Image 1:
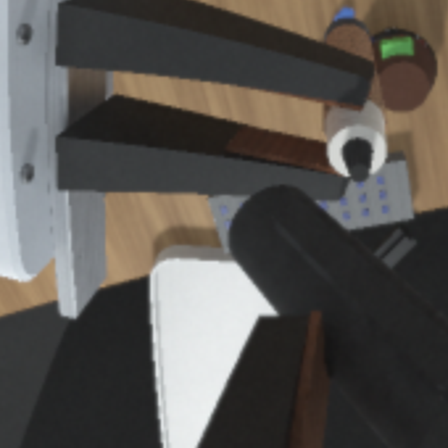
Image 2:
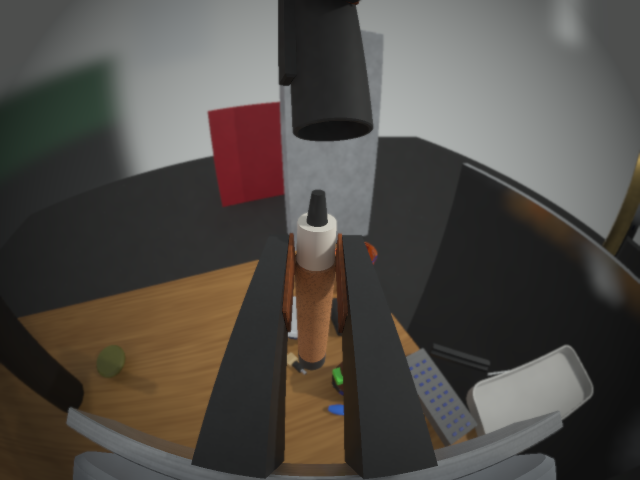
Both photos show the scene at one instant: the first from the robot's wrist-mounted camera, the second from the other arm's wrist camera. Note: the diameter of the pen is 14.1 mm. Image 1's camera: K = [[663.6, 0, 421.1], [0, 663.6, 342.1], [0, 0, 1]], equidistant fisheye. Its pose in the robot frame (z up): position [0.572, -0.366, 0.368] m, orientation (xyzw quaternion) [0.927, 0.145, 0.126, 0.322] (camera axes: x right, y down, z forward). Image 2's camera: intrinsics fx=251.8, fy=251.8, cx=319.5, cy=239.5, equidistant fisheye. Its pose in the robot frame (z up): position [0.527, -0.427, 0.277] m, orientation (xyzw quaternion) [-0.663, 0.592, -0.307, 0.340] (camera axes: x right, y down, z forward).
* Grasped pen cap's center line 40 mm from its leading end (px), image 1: (400, 362)

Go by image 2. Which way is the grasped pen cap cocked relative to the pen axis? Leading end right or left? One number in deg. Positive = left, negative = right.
-7

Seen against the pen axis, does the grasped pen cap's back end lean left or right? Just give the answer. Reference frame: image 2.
Left
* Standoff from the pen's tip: 22 mm
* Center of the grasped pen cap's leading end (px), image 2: (333, 132)
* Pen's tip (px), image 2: (318, 192)
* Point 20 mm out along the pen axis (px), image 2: (321, 127)

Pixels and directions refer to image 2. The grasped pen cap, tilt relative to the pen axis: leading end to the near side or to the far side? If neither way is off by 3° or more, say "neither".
Near side

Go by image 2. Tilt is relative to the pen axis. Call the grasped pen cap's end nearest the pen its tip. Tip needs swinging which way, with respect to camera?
Away from the camera.
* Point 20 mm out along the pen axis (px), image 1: (364, 224)
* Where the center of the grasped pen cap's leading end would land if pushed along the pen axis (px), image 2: (327, 220)
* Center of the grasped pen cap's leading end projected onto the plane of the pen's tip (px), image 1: (279, 172)
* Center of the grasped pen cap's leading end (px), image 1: (272, 229)

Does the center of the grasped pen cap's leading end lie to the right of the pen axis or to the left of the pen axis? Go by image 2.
Right

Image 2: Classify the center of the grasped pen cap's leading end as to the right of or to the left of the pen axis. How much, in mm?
Right, 3 mm

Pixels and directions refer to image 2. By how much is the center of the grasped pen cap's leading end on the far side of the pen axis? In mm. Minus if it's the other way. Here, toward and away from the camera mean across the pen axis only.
-16

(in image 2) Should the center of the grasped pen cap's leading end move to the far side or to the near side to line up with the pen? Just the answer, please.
Far side
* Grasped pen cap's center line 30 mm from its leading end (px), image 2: (323, 24)
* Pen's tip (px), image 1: (359, 173)

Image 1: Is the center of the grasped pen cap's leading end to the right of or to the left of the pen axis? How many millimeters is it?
Left, 16 mm

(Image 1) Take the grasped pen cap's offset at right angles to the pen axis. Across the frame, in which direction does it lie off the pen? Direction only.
left
